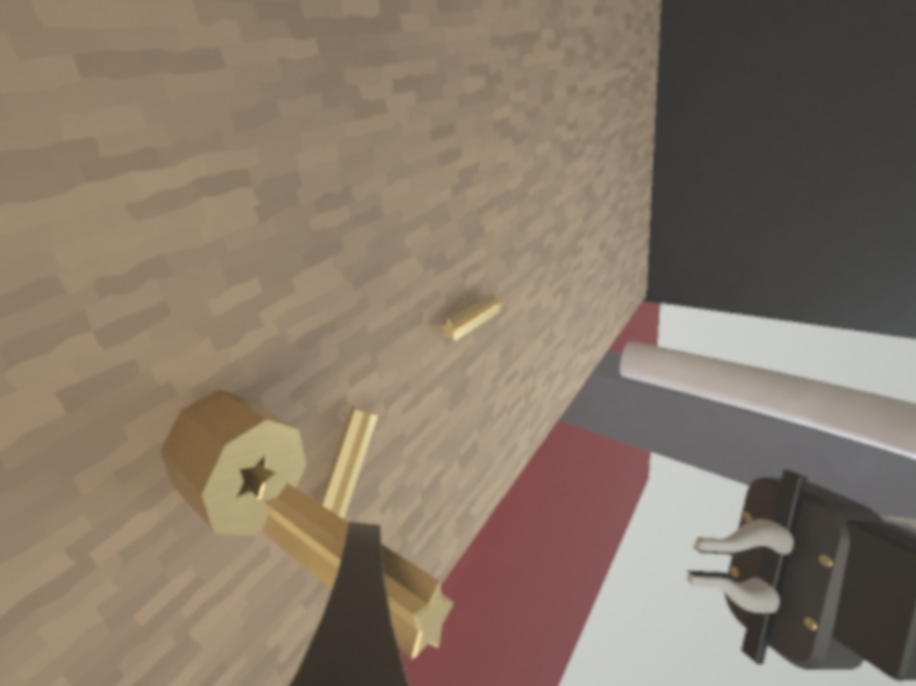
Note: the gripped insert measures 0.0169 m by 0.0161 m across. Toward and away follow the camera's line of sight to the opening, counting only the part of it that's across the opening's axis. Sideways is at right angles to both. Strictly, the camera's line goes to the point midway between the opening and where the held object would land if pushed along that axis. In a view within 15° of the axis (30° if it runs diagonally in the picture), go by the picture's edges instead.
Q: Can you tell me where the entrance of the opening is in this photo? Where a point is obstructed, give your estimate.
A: (255, 478)
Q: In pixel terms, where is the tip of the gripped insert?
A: (279, 508)
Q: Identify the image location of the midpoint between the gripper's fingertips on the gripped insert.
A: (361, 563)
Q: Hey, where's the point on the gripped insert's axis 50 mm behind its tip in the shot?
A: (382, 584)
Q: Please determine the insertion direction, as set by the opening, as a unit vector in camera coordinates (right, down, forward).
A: [-0.70, -0.14, 0.70]
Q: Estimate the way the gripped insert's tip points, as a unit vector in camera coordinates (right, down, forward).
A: [-0.68, -0.04, 0.73]
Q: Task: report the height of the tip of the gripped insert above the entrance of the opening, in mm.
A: 29.3 mm
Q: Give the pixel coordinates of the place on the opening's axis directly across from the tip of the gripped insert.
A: (298, 514)
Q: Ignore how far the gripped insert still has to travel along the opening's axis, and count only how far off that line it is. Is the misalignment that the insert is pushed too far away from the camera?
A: No
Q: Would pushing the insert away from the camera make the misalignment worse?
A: No
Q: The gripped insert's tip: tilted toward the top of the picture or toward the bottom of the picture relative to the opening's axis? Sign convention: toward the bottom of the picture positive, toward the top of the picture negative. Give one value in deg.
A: 3
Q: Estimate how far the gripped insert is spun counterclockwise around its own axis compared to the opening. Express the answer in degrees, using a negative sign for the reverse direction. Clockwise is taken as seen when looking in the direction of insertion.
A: 4
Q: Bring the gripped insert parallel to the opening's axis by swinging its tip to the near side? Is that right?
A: Yes
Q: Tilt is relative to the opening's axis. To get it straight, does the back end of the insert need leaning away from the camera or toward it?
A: Away from the camera
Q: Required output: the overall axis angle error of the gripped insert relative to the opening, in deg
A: 6°
